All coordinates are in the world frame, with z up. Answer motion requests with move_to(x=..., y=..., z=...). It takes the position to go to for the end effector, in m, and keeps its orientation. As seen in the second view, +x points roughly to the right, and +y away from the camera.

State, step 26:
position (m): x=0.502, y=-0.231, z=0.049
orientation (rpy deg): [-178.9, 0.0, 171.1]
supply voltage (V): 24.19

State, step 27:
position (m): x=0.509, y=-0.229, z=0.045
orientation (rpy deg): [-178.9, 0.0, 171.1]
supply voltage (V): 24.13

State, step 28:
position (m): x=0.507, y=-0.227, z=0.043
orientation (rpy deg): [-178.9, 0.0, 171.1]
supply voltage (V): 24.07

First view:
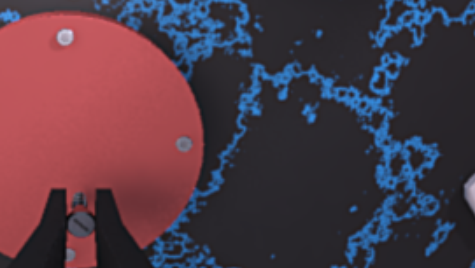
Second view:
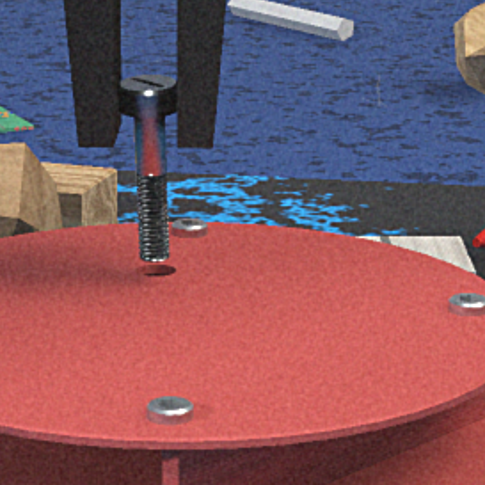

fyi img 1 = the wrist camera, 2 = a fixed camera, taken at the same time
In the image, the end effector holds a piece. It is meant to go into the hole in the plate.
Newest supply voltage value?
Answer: 24.07 V
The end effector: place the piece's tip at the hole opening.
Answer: move_to(x=0.508, y=-0.222, z=0.039)
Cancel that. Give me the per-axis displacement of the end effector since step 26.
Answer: x=0.005, y=0.004, z=-0.006
